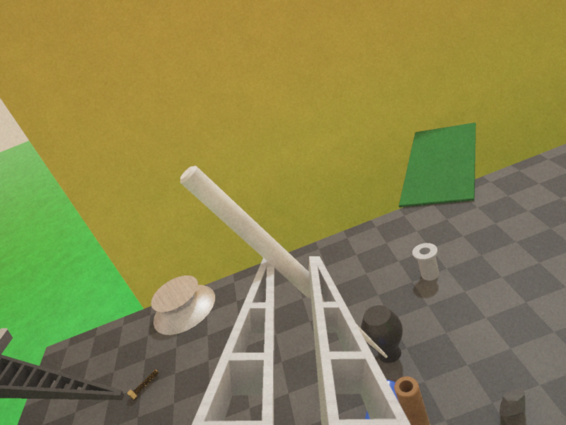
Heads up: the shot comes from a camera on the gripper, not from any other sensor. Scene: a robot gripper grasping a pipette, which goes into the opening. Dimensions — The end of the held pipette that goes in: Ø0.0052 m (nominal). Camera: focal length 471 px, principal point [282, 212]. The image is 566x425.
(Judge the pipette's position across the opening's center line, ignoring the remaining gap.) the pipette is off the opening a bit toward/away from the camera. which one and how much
away, 9.7 mm
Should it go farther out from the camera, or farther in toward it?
Farther in toward the camera, 9.7 mm.
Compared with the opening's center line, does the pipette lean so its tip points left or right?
right
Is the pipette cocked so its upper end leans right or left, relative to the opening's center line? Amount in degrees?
left, 21°
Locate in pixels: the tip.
[386, 356]
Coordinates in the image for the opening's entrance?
[406, 386]
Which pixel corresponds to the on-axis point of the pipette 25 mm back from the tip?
[353, 326]
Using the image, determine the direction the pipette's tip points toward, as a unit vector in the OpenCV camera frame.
[0.65, 0.64, 0.41]
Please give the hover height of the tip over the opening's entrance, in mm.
9.8 mm
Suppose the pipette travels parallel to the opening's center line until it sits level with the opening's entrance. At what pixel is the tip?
[391, 370]
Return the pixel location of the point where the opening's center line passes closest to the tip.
[401, 371]
